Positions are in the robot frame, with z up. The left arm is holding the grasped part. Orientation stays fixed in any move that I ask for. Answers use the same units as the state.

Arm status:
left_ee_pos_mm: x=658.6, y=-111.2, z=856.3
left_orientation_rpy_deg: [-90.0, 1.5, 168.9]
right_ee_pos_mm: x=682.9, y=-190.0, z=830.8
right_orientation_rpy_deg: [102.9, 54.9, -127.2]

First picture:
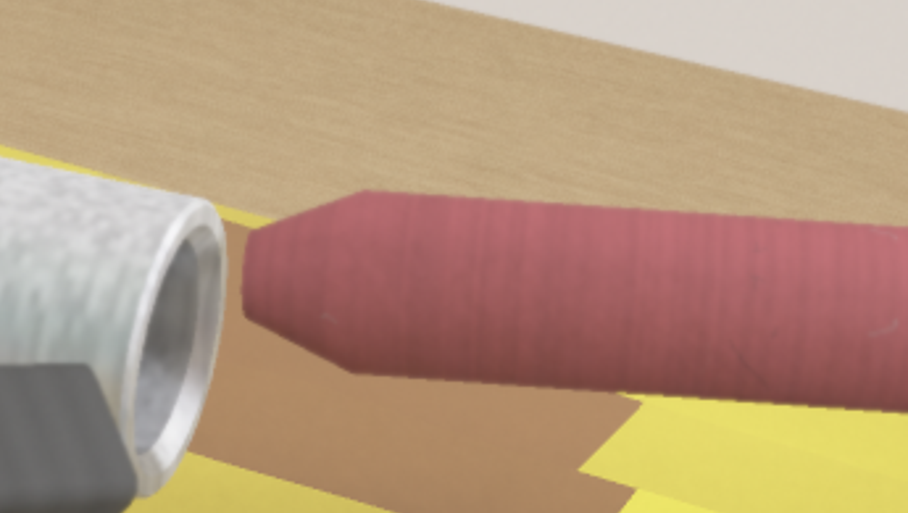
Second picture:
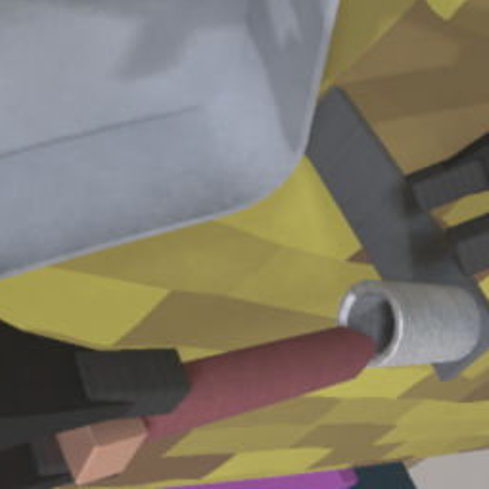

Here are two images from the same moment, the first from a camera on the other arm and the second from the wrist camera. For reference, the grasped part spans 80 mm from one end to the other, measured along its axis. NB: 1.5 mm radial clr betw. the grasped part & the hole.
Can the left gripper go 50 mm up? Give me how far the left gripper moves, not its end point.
x=0.0, y=0.0, z=50.0
